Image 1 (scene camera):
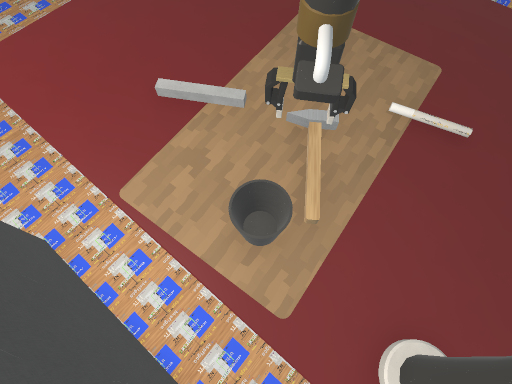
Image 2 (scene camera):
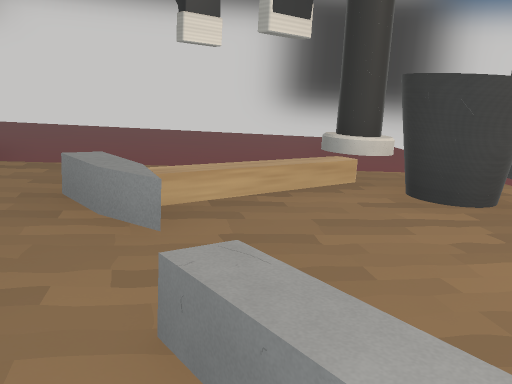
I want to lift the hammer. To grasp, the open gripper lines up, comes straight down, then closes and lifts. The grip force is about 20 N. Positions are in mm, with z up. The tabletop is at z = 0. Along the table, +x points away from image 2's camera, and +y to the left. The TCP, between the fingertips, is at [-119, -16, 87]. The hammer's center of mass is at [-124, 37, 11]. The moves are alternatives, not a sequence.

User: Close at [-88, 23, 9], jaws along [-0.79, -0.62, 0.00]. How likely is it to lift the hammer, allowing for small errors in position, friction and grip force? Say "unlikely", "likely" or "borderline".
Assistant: borderline

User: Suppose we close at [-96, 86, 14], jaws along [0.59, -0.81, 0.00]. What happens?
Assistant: The fingers miss it, and close on air.

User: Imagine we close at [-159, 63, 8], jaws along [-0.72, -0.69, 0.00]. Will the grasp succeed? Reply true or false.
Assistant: false

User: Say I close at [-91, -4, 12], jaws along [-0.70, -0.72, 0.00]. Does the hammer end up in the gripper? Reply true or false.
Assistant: true

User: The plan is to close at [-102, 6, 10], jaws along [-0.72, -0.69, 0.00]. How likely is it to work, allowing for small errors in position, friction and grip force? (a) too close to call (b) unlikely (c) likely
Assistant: c

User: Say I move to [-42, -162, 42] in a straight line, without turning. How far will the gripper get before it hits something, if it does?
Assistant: About 107 mm

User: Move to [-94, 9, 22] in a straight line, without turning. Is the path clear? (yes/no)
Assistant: yes

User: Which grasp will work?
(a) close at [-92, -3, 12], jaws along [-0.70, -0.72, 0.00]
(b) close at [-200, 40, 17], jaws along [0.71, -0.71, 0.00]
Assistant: (a)

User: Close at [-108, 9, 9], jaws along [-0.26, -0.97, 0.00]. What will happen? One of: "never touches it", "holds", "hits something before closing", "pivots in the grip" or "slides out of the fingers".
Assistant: hits something before closing

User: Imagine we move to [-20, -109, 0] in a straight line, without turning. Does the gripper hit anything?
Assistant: Yes

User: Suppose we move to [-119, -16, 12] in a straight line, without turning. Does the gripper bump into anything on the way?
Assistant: Yes.
